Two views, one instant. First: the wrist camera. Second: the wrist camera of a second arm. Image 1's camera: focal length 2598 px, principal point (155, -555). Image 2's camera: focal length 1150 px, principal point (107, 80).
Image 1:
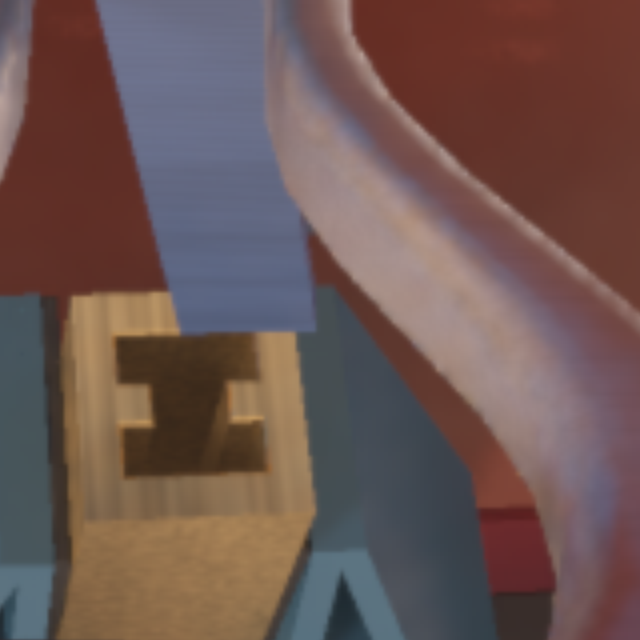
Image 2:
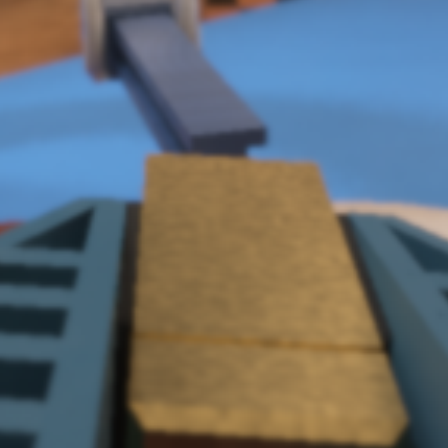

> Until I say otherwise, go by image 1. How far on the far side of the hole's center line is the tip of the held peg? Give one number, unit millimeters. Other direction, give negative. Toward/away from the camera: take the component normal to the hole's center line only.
1
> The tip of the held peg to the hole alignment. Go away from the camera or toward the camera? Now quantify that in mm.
toward, 1 mm
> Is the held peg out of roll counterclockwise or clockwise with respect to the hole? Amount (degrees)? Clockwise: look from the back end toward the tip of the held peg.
clockwise, 6°
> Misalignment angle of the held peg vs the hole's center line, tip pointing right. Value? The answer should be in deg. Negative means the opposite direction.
11
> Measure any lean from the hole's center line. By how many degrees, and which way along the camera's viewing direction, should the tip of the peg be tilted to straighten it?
4° toward the camera
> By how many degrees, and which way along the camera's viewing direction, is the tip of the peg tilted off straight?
4° away from the camera
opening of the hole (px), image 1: (190, 401)
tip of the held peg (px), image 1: (248, 265)
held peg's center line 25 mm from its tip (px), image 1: (208, 57)
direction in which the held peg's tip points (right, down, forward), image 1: [0.11, 0.65, 0.75]
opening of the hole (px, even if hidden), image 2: (225, 236)
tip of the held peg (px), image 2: (230, 167)
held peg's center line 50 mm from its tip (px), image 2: (139, 41)
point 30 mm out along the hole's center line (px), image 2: (212, 122)
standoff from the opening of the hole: 18 mm
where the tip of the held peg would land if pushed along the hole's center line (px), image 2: (240, 244)
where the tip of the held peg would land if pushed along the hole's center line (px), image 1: (211, 390)
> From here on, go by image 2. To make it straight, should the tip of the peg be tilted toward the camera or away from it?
The tip should be tilted 2° toward the camera.
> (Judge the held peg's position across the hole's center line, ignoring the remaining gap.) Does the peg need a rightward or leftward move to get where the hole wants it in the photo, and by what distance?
Leftward, 1 mm
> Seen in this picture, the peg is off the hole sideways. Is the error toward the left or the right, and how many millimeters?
Toward the right, 1 mm
